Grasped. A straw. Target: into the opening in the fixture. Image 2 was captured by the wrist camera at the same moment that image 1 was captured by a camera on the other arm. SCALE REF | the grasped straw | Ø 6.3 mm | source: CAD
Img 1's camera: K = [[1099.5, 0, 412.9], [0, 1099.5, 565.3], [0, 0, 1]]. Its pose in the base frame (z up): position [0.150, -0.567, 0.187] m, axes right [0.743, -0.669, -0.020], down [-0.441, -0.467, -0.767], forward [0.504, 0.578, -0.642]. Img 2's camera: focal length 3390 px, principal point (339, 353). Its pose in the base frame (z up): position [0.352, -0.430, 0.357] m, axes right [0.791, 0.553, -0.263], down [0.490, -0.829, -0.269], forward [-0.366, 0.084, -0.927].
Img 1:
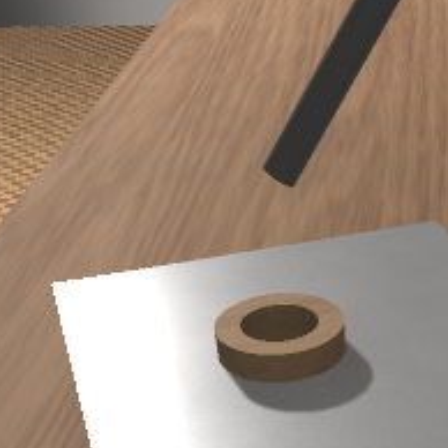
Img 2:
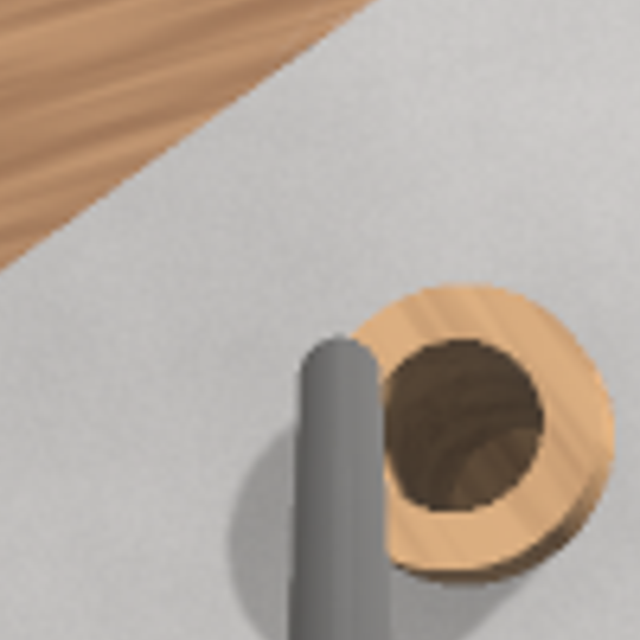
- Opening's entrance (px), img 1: (279, 322)
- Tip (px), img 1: (278, 176)
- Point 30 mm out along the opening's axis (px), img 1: (262, 166)
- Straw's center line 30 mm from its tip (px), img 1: (369, 14)
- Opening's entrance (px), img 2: (455, 425)
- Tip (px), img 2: (339, 376)
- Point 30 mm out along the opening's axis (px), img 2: (364, 327)
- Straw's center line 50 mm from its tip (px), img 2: (339, 594)
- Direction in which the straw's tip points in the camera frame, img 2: [0.00, -0.26, 0.97]
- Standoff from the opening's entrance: 29.3 mm
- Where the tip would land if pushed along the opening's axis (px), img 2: (431, 468)
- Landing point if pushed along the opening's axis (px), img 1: (293, 329)

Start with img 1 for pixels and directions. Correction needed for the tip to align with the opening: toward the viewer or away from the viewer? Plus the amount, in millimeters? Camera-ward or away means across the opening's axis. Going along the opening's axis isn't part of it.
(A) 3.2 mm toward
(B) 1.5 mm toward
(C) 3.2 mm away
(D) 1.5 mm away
C

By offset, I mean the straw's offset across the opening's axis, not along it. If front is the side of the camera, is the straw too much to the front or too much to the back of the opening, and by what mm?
Too much to the front, 3.2 mm.

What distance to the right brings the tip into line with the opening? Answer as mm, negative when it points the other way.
-2.6

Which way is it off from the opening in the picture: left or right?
Right

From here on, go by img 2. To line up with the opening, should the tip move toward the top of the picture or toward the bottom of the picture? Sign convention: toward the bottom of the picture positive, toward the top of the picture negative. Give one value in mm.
-3.6

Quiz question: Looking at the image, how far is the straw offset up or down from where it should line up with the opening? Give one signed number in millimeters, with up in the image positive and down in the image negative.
-3.6 mm

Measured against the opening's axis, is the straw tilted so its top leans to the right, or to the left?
Right

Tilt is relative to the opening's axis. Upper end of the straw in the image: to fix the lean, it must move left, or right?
left
